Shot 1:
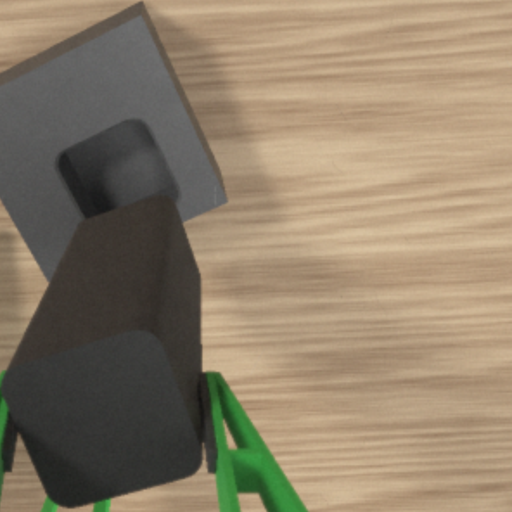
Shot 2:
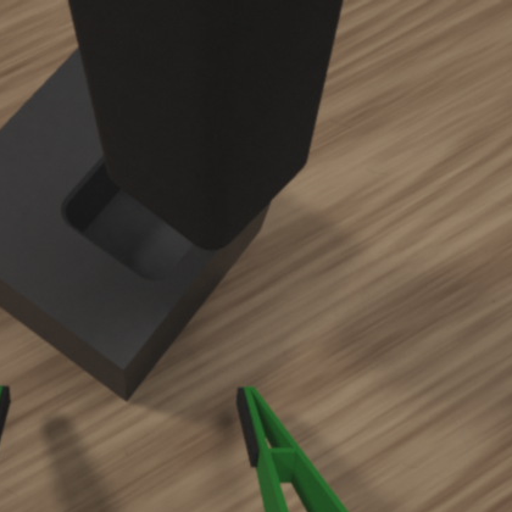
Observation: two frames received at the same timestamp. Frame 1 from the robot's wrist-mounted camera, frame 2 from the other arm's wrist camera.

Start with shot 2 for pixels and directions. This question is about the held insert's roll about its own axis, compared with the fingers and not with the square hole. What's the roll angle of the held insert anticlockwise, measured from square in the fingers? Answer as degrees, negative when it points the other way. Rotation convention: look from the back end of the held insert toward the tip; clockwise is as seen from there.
20
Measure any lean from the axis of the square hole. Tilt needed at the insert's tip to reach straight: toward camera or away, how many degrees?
Away, 3°
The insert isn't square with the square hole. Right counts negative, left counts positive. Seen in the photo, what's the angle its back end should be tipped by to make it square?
-5°
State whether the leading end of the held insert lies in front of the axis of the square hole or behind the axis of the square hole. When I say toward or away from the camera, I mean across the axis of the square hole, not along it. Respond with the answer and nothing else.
in front
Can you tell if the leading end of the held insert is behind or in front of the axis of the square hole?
in front
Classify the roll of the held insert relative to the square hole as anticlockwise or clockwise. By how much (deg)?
6° clockwise
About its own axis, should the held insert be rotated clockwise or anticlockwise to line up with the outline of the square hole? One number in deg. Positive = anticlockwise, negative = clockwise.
6
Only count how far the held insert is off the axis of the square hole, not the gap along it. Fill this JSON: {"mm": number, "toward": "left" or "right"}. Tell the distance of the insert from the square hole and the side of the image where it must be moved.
{"mm": 12.5, "toward": "left"}
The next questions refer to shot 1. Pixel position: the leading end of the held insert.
(138, 256)
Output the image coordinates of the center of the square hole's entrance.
(118, 181)
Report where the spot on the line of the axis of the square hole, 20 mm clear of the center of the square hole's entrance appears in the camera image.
(116, 201)
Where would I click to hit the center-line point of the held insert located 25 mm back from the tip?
(132, 284)
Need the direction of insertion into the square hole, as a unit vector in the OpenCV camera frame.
[0.03, -0.43, 0.90]
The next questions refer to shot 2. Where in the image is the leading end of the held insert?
(206, 161)
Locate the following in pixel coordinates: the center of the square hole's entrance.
(146, 201)
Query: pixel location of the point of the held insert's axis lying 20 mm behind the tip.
(206, 92)
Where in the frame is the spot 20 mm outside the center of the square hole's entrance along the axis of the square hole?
(146, 157)
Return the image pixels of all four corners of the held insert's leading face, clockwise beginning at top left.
(97, 170), (199, 75), (318, 153), (213, 259)
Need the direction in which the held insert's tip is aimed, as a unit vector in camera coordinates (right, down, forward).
[0.10, 0.37, 0.92]
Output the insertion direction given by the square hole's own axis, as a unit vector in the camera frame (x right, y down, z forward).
[0.01, 0.31, 0.95]
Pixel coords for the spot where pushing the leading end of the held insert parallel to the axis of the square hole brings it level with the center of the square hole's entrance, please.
(194, 232)
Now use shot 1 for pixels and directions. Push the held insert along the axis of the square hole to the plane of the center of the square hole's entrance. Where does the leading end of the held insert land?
(139, 218)
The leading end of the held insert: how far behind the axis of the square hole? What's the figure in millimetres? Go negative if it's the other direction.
12.2
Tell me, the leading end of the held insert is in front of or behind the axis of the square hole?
behind
